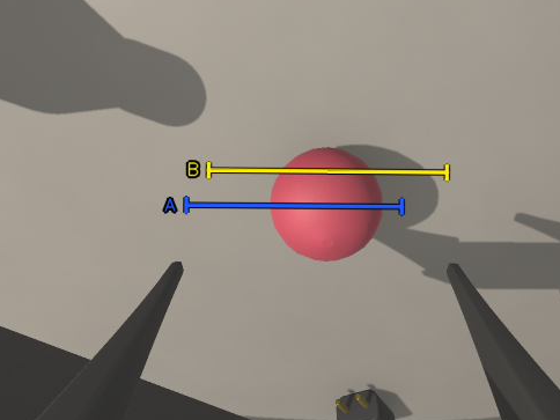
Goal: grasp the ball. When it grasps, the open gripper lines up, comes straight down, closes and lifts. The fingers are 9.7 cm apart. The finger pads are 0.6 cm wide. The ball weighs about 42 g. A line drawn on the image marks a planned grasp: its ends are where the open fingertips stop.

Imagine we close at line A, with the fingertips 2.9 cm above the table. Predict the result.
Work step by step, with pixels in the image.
Open fingertips: (186, 205) and (401, 206)
Way in: clear.
The fingers overlap it by 2.2 cm from their tips.
Width at the pads: 5.0 cm
Once gripped, the pads press on it about 10° from head-on.
Weight: about 42 g
Center of mass: (326, 203), 0.1 cm horizontally from the middle of where it's gripped
The pads can hold that.
Answer: It's held firmly, and lifts cleanly.
